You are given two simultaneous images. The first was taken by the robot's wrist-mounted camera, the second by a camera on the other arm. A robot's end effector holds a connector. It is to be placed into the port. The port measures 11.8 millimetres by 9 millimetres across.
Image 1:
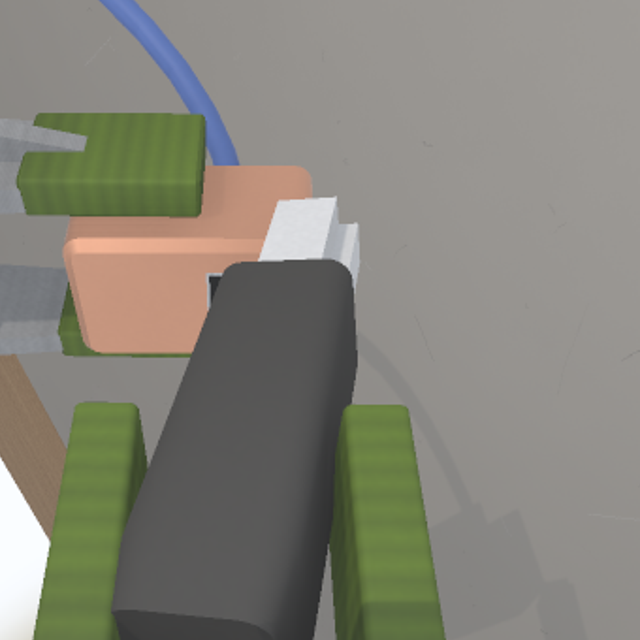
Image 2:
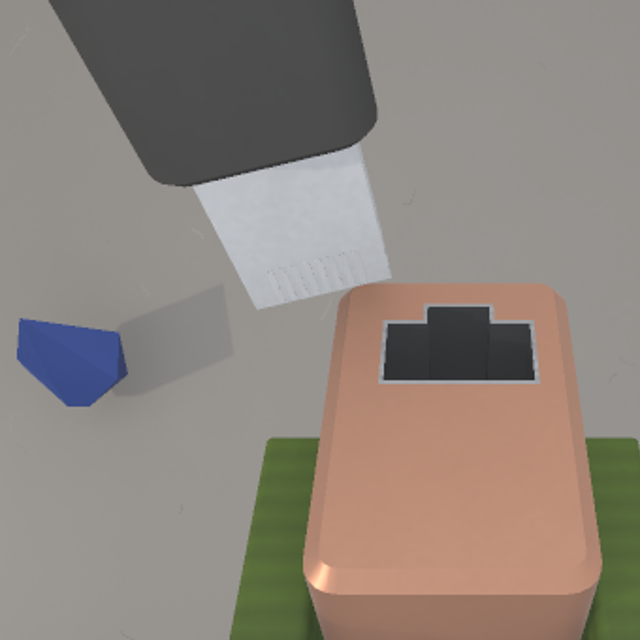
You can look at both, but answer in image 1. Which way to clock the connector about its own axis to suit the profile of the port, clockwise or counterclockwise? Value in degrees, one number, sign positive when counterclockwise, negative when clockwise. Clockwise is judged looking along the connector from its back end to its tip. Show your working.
Across its tip, its midline runs from (275, 245) to (349, 242)
Matched to the port, that would run from (275, 239) to (349, 248)
So it's rolled about 11° counterclockwise
So: -11

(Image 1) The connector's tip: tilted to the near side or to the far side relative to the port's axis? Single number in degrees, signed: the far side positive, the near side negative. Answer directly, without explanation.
7

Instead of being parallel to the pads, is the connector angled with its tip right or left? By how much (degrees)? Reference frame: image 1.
11° right

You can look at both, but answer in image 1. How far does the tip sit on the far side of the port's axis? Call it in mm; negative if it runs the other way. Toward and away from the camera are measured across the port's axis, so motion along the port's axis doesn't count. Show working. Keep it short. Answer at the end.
Image 1: tip at (312, 244), port at (235, 310)
Image 2: tip at (320, 267), port at (458, 351)
Let g be the gap along the axis, d the offset away from image 1's camera, and s the offset to the right in image 1
s ≈ 9.7 mm
In image 1 it looks -7.7 mm out along the axis: 0.68 g + 0.73 d - 0.05 s = -7.7
In image 2 it looks -11.9 mm across the axis (right is positive): 1.0 d - 0.07 s = -11.9
Solving: g = 1.4 mm, d = -11.2 mm
So: -11.2
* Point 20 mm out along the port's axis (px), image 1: (233, 429)
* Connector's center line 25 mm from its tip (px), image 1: (275, 384)
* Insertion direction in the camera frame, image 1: [0.03, -0.84, 0.55]
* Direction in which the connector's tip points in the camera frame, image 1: [0.22, -0.75, 0.62]
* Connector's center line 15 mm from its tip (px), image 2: (259, 105)
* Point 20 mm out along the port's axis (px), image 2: (461, 86)
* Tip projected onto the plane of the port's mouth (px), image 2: (322, 281)
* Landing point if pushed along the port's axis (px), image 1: (311, 236)
